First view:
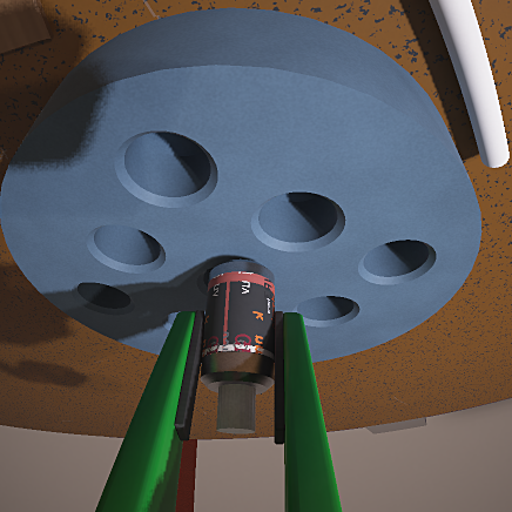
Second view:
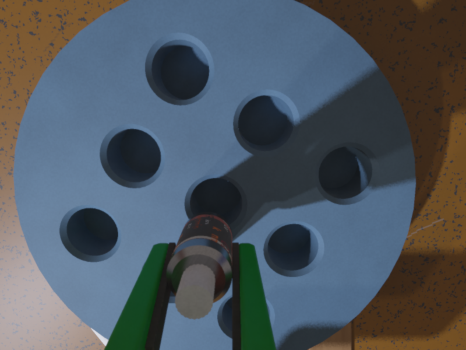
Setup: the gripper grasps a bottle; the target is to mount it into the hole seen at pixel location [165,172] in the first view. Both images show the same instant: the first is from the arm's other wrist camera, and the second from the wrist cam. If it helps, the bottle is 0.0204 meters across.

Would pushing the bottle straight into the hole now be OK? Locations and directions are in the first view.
Not yet. Move the bottle 24.5 mm left and 37.2 mm toward the camera. Then push it straight in.

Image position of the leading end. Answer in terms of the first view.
(242, 273)

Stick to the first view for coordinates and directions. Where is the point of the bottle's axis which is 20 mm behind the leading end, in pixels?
(239, 332)

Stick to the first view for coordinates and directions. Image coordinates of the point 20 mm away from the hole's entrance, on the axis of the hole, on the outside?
(149, 237)

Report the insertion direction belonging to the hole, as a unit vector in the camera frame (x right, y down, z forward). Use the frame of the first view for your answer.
[0.00, -0.78, 0.63]

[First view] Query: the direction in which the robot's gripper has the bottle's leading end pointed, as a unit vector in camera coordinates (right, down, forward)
[0.00, -0.80, 0.60]

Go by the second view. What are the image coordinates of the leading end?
(207, 233)

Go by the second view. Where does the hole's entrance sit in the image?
(246, 317)

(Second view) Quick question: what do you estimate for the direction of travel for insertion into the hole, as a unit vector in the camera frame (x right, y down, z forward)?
[0.00, -0.23, 0.97]

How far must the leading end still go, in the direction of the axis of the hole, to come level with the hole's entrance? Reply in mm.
2.3 mm

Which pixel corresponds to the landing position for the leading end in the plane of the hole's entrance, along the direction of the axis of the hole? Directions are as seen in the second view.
(208, 231)

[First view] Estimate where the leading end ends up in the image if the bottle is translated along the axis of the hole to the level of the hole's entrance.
(242, 267)
